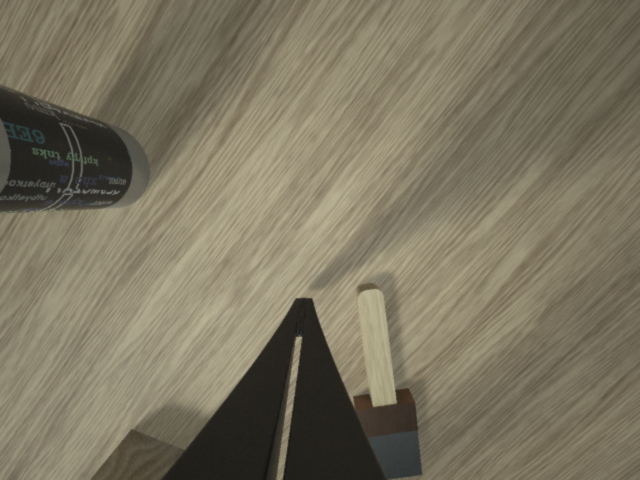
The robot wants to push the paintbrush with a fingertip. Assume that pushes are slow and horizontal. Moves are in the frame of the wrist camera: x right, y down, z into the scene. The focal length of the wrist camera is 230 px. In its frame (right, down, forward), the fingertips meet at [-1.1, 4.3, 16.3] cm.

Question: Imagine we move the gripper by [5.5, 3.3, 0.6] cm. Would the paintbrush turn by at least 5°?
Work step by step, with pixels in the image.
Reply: The push goes from [304, 300] to [379, 342].
In the image, it goes mostly right.
The center of mass is at [383, 402].
The push's line passes above the center of mass.
Pushing right, above the center of mass, turns it clockwise.
Answer: Yes

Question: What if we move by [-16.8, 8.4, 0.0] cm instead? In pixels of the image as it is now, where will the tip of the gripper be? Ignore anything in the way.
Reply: [66, 419]

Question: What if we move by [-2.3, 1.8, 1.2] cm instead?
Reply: [275, 320]

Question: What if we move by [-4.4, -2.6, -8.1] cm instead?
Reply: [163, 288]
